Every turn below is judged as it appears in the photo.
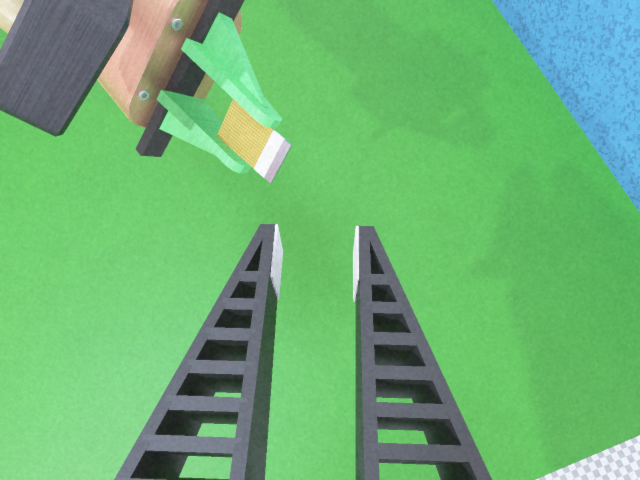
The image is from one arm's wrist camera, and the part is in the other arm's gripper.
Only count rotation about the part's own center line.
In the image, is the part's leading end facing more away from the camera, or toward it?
Toward
